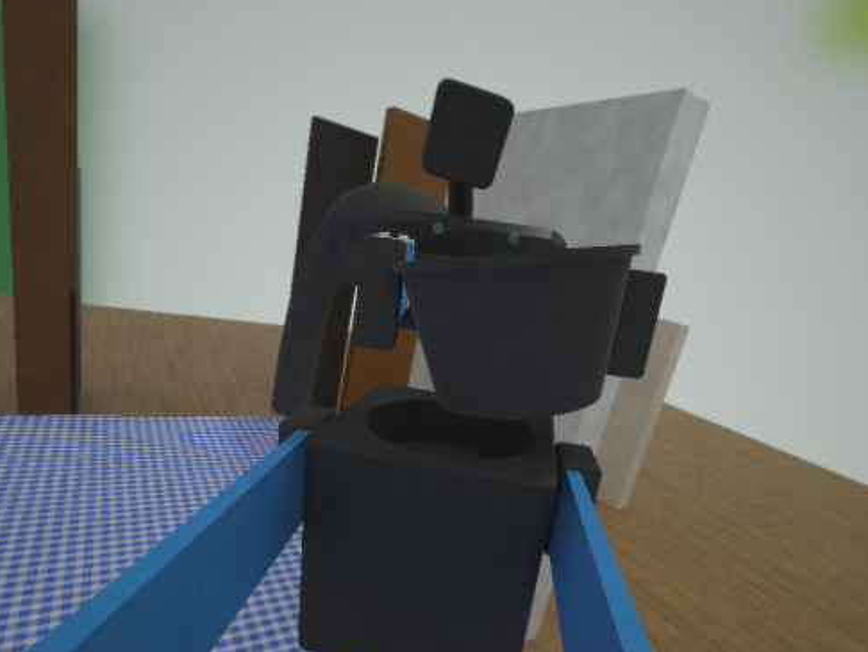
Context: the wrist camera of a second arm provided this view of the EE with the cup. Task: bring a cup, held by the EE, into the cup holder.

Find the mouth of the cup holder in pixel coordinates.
(451, 425)
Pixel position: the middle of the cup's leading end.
(517, 393)
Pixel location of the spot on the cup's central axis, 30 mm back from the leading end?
(513, 270)
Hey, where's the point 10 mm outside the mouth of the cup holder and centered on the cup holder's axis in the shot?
(456, 388)
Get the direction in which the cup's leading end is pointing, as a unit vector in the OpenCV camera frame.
[0.08, 0.95, 0.30]
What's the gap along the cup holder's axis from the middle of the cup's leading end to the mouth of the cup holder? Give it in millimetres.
11.6 mm
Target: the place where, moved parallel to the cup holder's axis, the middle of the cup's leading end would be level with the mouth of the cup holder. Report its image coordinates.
(510, 436)
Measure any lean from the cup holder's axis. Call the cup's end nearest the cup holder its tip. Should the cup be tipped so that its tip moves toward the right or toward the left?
Its tip should move toward the left.
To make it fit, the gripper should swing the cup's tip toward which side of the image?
Left
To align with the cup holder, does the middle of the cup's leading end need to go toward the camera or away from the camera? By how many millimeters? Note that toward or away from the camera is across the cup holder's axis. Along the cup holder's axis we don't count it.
away, 2.1 mm
